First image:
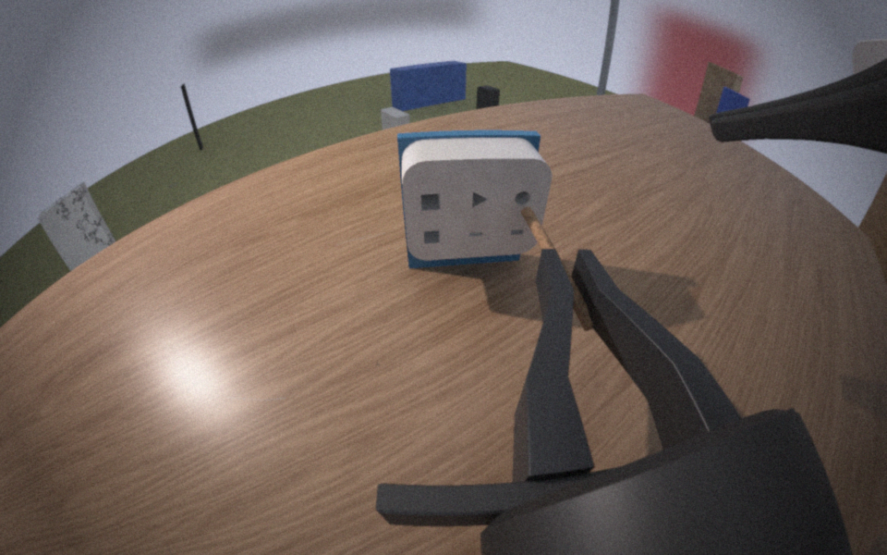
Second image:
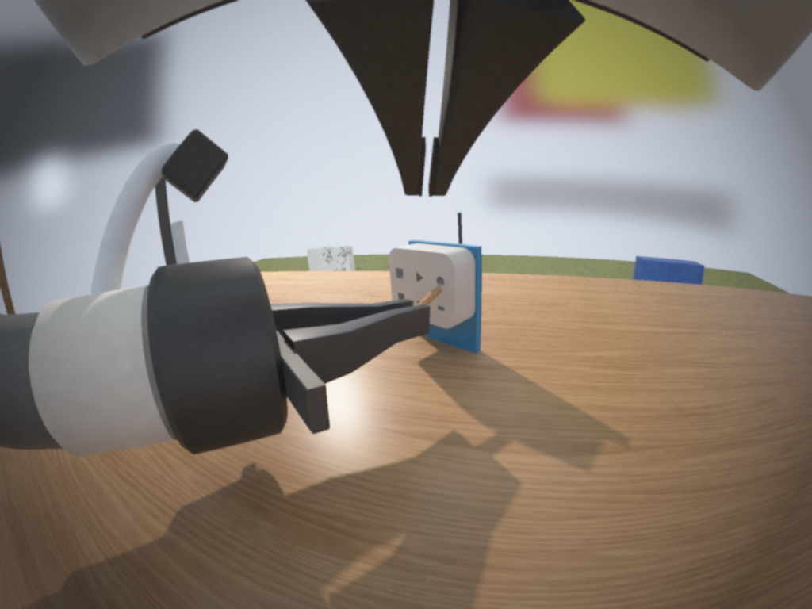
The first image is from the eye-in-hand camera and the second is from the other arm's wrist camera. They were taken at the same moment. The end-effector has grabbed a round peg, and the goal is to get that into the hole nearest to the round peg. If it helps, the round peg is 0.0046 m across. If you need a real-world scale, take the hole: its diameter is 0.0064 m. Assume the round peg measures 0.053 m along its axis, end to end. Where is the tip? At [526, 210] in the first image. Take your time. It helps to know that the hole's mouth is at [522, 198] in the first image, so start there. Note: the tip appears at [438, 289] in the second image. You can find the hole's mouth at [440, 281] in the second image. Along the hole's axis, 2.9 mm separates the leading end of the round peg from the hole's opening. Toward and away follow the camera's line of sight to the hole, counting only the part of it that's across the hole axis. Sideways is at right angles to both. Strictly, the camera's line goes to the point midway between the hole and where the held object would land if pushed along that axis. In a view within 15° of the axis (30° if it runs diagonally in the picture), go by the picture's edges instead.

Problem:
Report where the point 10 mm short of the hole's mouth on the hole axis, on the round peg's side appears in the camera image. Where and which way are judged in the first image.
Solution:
[530, 212]
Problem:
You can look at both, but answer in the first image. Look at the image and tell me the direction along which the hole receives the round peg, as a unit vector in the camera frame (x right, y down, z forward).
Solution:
[-0.11, -0.70, 0.70]
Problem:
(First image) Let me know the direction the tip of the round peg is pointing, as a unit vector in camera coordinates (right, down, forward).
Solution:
[-0.30, -0.81, 0.50]
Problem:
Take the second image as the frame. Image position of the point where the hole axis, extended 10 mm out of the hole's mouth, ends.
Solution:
[428, 285]
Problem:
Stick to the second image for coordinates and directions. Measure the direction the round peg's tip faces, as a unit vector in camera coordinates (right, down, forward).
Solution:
[0.55, -0.50, 0.67]
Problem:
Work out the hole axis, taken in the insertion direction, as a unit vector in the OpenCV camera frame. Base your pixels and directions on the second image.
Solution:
[0.73, -0.27, 0.63]
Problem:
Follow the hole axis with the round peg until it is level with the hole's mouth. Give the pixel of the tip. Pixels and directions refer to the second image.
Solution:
[441, 288]
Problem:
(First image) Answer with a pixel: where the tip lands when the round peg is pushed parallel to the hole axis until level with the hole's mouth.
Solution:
[524, 206]
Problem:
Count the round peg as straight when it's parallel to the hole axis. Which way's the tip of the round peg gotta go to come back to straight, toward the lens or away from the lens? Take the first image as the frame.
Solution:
Away
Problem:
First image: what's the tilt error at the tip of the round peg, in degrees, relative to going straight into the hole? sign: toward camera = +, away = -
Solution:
+17°
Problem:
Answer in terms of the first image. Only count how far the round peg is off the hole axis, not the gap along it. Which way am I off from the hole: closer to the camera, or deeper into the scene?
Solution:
Deeper into the scene.
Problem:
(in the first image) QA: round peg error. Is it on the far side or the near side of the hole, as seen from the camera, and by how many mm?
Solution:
Far side, 4.1 mm
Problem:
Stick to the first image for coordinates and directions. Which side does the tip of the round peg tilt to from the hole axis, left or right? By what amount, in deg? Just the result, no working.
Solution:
3 degrees left
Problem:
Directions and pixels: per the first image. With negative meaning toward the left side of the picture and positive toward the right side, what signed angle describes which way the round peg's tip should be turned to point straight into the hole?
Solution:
+3°
